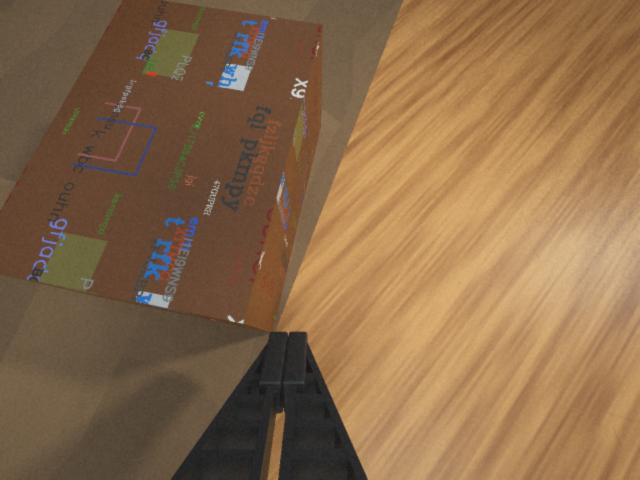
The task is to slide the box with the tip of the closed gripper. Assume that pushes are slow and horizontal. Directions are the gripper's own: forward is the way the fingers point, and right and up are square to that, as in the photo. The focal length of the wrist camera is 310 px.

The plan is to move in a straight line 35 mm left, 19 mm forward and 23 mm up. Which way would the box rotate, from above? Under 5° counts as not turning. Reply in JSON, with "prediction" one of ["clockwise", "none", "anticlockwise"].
{"prediction": "clockwise"}

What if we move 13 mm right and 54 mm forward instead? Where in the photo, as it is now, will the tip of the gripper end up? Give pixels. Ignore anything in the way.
(322, 276)
